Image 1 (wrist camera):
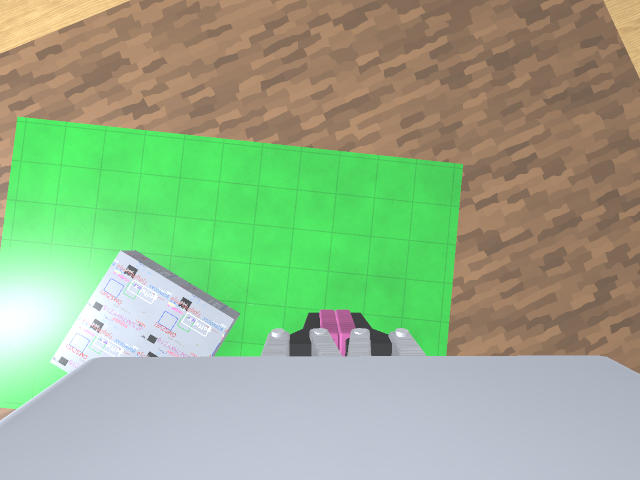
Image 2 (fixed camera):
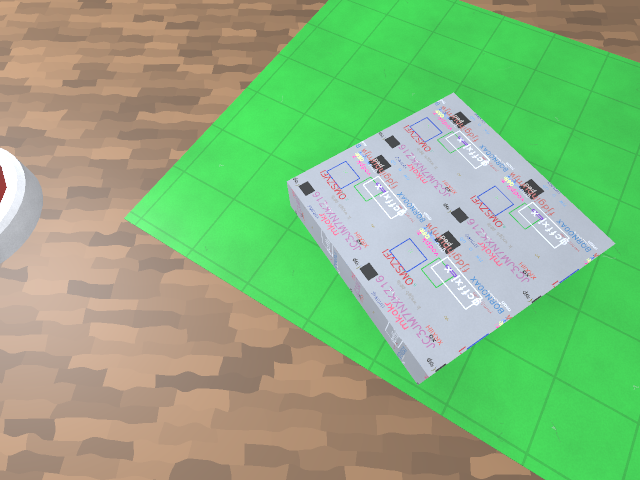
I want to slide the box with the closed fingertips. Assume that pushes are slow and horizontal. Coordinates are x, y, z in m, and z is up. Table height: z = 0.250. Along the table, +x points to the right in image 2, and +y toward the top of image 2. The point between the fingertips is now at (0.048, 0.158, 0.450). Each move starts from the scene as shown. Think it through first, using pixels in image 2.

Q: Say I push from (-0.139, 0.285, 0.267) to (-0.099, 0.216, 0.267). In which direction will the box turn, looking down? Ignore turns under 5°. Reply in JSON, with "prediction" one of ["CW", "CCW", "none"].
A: Center of mass: (437, 222)
Path: (410, 94) to (488, 178)
Looking along the push, its line passes 0.043 m left of the center of mass.
Pushing on the left turns it clockwise.
Answer: {"prediction": "CW"}

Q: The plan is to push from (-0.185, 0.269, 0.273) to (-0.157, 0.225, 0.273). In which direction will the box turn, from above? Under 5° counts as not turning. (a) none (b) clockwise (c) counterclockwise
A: Center of mass: (437, 222)
Path: (343, 107) to (392, 162)
Looking along the push, its line passes 0.001 m right of the center of mass.
That leaves almost no lever to turn it.
Answer: a
